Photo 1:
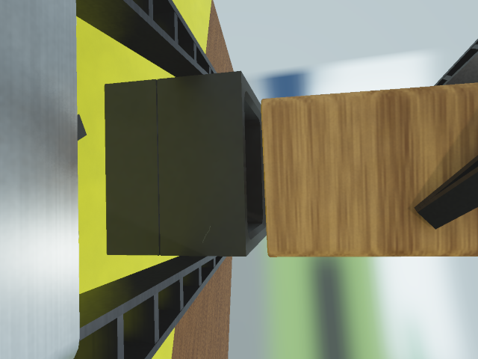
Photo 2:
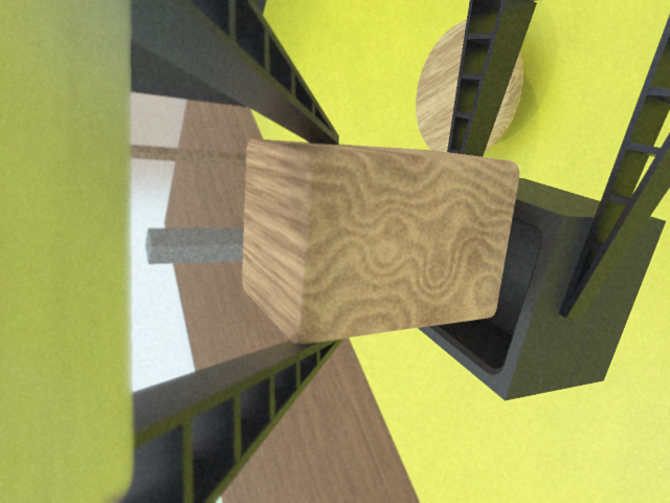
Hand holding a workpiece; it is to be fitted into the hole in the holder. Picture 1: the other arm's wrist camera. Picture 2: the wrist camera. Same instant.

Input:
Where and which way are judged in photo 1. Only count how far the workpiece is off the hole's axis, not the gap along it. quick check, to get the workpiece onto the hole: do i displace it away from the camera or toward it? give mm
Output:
away from the camera, 18.7 mm

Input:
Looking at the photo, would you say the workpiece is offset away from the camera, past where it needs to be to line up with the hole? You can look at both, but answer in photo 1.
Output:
No

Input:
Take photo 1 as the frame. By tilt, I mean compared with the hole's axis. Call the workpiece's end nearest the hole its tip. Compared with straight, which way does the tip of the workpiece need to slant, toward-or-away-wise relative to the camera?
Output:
Away from the camera

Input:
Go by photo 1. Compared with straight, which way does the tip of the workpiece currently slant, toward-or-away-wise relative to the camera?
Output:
Toward the camera

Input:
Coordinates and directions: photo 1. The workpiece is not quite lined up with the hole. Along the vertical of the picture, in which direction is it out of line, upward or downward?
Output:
Downward

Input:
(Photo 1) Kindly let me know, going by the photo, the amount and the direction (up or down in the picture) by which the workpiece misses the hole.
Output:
Down, 3.3 mm

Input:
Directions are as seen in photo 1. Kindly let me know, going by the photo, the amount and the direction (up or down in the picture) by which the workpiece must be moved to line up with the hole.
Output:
Up, 3.3 mm
